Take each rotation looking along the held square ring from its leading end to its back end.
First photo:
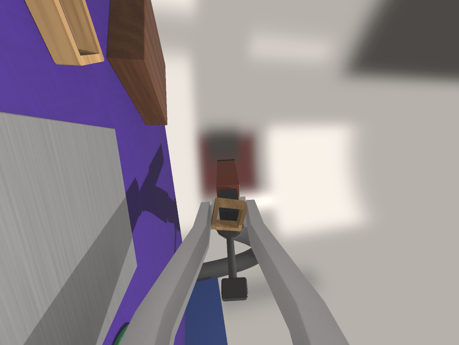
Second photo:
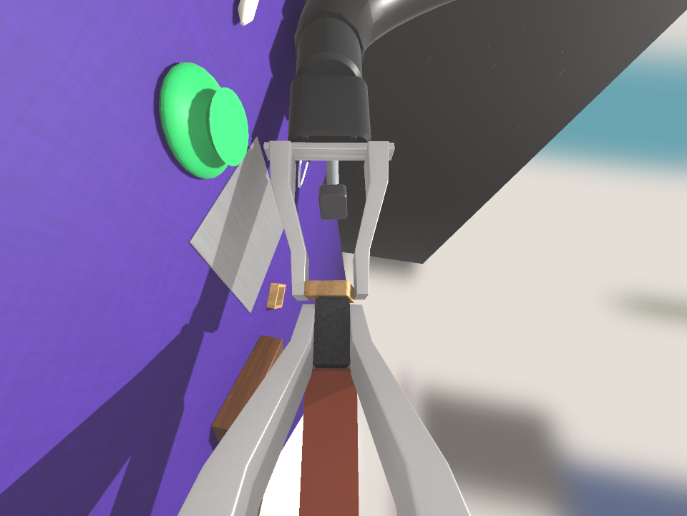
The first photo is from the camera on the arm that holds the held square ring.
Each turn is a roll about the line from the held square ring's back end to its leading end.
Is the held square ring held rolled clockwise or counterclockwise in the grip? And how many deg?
Counterclockwise, 13°
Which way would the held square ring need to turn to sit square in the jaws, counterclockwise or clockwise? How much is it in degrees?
Clockwise, 13°
